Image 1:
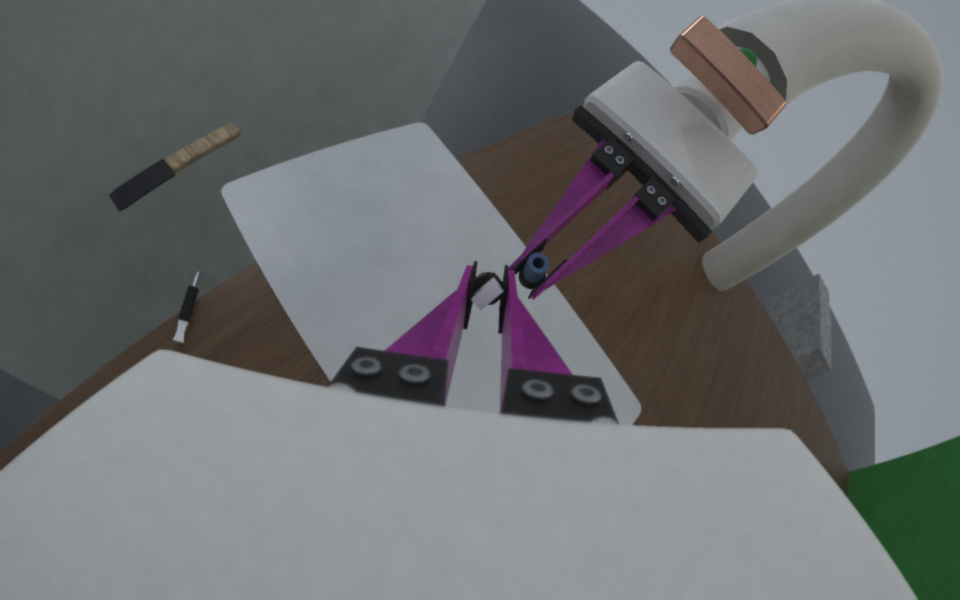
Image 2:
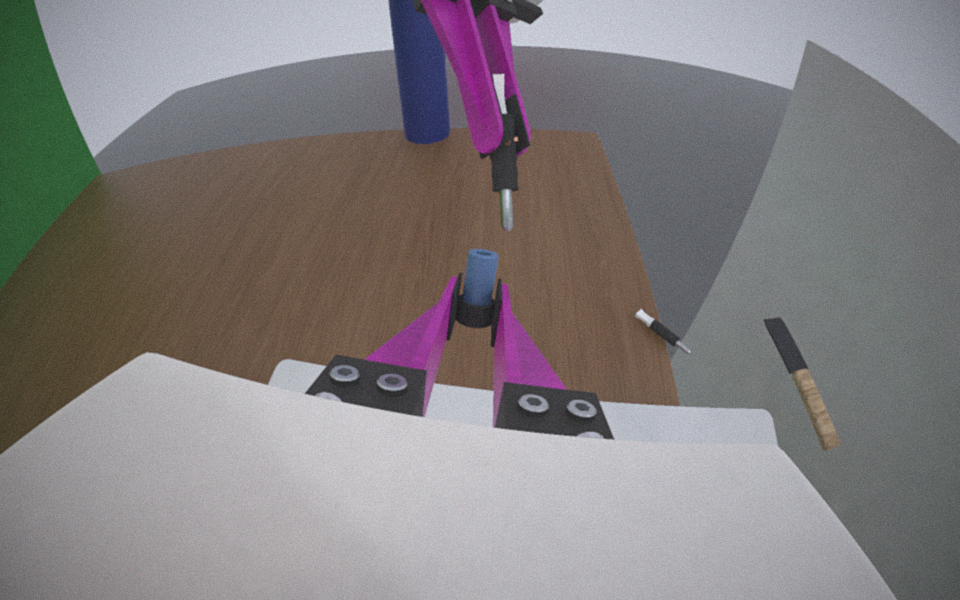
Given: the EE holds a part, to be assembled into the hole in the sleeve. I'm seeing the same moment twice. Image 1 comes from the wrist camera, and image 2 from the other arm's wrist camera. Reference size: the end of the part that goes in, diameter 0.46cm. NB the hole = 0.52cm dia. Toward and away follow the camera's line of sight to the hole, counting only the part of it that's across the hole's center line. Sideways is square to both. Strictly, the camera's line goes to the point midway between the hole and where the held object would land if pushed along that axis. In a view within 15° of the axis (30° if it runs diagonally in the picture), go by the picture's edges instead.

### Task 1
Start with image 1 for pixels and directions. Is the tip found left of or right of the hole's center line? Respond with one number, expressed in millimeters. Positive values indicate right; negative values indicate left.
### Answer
-17.3
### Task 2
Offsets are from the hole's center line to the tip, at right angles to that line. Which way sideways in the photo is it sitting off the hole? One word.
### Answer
left
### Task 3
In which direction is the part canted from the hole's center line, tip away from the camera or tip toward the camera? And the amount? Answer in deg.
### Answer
18 degrees away
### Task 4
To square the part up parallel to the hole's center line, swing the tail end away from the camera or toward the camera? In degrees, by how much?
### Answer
18 degrees away
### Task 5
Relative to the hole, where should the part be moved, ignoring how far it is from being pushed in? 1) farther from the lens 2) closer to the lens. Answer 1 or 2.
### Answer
1
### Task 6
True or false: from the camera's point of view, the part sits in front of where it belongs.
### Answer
True
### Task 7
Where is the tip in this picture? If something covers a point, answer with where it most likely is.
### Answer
(488, 282)
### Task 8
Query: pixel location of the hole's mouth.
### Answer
(538, 262)
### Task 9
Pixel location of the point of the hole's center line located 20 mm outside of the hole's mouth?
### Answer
(546, 248)
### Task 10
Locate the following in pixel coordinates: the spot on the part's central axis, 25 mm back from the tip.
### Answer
(488, 286)
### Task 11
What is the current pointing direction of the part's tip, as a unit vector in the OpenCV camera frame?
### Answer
[0.03, -0.09, 1.00]
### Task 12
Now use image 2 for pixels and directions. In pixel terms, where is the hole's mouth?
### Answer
(483, 252)
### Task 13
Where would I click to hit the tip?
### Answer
(507, 230)
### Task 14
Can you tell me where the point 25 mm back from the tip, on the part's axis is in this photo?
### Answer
(504, 165)
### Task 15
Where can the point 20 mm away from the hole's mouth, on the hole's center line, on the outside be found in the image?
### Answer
(492, 191)
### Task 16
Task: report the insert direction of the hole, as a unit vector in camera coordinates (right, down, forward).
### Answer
[-0.14, 0.92, 0.35]
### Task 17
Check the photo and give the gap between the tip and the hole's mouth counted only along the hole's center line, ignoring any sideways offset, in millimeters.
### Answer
3.8
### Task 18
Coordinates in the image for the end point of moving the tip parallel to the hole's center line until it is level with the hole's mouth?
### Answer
(505, 240)
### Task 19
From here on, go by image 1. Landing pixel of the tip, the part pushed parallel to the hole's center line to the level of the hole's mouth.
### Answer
(488, 284)
